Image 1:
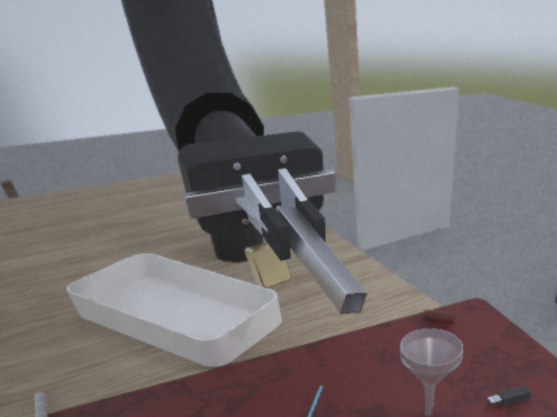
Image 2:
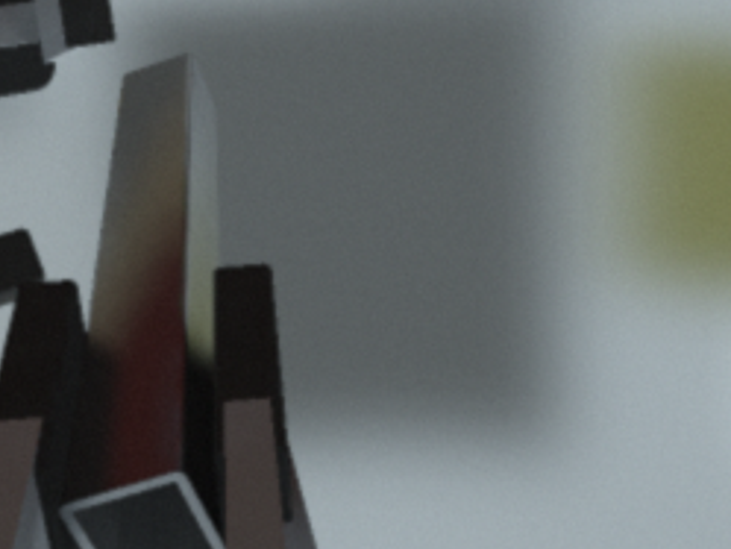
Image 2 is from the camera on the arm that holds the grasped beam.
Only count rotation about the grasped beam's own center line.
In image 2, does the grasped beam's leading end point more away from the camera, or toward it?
away
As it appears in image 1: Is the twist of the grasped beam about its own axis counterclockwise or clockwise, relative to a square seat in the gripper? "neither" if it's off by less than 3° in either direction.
clockwise
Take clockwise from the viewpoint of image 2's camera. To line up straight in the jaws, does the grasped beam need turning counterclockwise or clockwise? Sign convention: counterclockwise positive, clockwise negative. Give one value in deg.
-15.8
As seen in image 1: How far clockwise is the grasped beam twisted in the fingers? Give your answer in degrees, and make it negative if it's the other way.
+15.8
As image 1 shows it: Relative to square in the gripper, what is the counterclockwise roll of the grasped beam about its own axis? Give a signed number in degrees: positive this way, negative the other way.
-15.8
